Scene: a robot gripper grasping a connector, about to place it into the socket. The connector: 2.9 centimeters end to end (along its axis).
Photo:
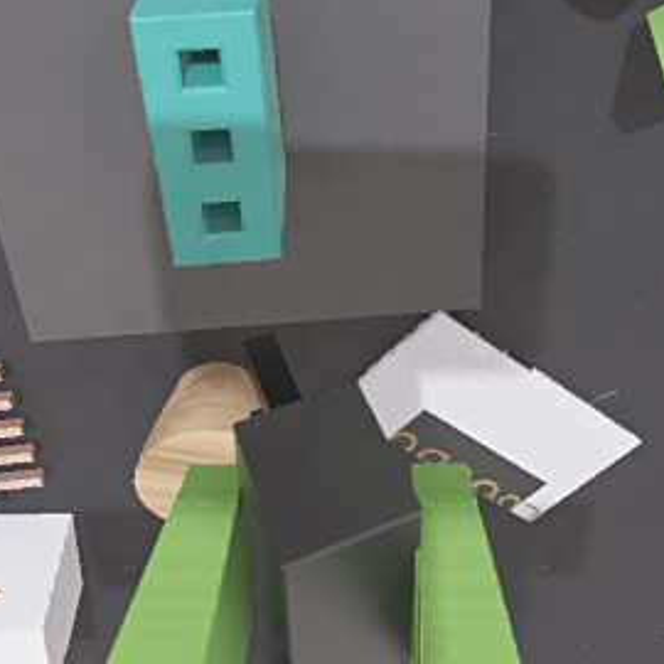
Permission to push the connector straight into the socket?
No. Tilt the connector's back end 20 deg left, pivoting on its leading end. Shift the connector 1.03 cm left and 2.08 cm toward the camera. Then slide it straight in.
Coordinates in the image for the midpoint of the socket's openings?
(211, 149)
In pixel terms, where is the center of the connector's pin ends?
(264, 417)
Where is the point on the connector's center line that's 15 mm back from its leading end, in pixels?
(305, 524)
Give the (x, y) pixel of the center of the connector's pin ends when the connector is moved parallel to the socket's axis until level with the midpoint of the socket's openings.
(271, 273)
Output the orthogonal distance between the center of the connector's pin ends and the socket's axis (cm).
2.32
